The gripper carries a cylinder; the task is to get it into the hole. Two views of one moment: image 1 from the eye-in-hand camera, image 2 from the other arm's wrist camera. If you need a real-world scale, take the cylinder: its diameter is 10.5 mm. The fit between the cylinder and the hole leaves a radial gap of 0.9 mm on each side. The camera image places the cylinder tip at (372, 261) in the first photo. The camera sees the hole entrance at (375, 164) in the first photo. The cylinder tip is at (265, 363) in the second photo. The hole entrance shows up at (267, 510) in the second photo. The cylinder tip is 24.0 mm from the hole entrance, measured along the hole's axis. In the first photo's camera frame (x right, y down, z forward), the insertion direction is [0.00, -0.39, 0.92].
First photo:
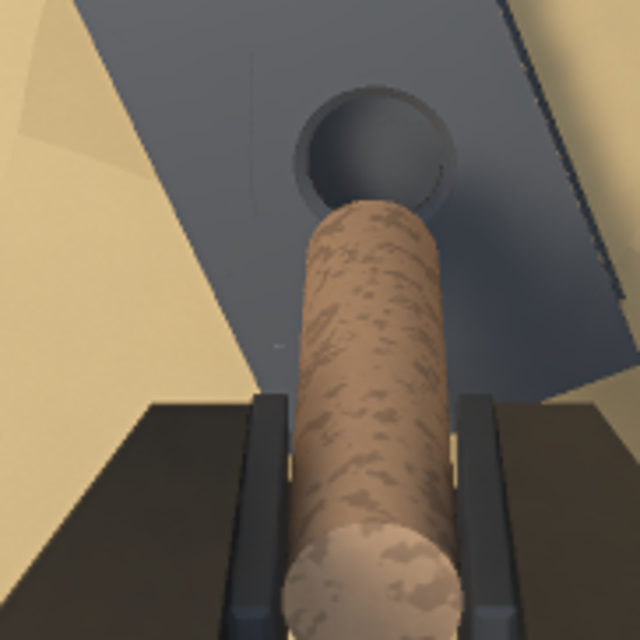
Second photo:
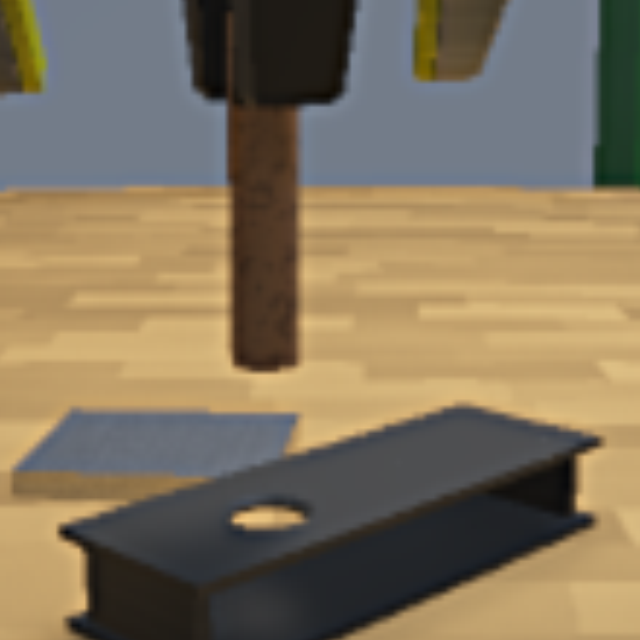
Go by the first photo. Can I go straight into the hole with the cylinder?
Yes. It's lined up and straight, so slide it straight in.
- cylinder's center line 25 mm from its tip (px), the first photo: (372, 394)
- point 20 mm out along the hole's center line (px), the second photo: (265, 389)
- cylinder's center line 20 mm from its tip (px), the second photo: (263, 234)
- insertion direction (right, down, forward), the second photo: [-0.01, 0.95, 0.31]
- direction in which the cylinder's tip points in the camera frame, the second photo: [-0.01, 0.95, 0.31]
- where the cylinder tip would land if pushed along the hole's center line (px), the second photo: (268, 510)
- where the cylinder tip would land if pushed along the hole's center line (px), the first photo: (371, 162)
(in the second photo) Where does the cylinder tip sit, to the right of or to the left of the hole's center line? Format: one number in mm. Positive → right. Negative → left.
0.1
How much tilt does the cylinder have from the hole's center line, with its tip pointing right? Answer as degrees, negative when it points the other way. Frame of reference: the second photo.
0
